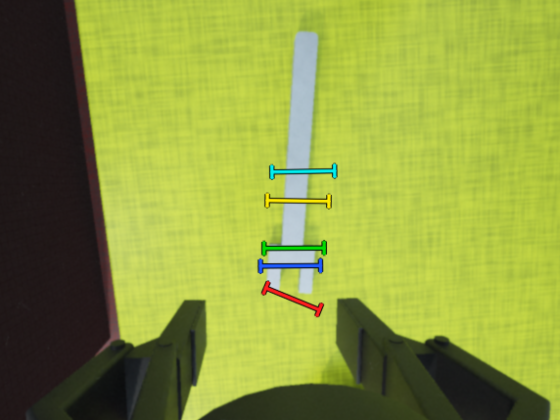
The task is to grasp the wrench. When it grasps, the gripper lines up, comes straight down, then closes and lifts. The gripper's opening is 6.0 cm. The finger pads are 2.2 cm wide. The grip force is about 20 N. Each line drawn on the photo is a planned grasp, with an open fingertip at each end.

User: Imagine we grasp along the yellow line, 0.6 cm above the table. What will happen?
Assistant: It's held firmly, and lifts cleanly.
